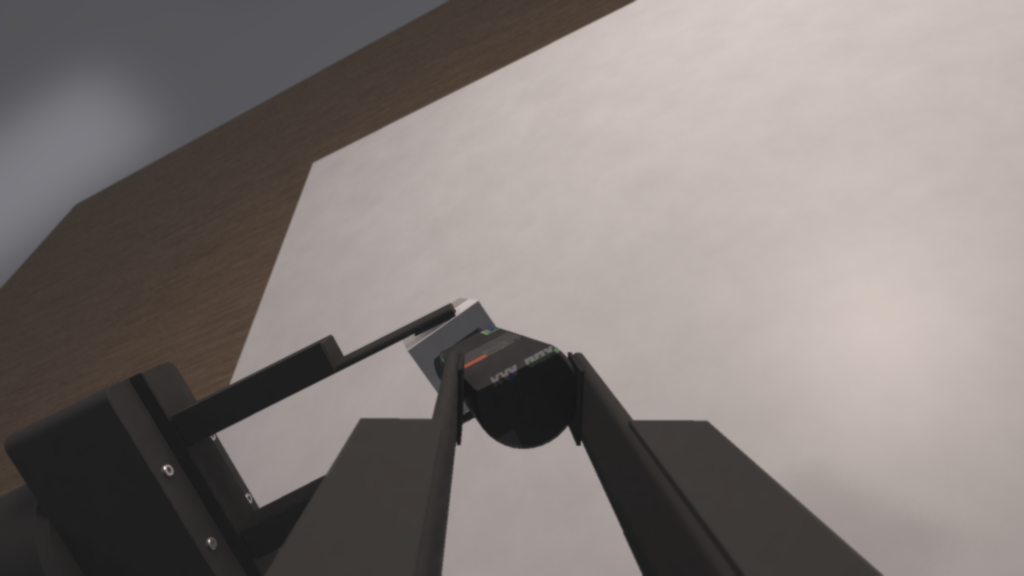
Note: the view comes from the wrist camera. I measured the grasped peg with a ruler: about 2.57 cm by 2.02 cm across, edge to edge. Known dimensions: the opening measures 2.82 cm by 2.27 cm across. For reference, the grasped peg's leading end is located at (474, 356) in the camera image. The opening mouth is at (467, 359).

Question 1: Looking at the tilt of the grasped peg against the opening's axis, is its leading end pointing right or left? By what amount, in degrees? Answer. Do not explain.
right, 1°
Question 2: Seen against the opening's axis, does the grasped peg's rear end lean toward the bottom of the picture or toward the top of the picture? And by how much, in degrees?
0°
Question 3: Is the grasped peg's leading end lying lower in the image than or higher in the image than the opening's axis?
higher
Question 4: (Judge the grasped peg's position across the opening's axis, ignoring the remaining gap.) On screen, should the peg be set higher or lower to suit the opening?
lower
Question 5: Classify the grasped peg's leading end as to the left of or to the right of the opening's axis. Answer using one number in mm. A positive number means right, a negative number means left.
-2
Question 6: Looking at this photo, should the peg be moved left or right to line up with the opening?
It should be moved right.
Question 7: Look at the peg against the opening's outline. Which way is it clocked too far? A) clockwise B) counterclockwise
A
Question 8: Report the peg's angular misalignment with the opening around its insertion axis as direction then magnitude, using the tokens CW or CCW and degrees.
CW 9
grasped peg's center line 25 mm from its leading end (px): (486, 364)
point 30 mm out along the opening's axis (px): (480, 369)
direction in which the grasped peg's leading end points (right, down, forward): [-0.22, 0.01, 0.98]
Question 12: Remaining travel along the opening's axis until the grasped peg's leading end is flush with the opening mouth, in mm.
Can't tell exactly from nearly end-on: about 10 to 35 mm. A look from the side would settle it.
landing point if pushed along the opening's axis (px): (463, 348)
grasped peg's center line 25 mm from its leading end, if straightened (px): (487, 364)
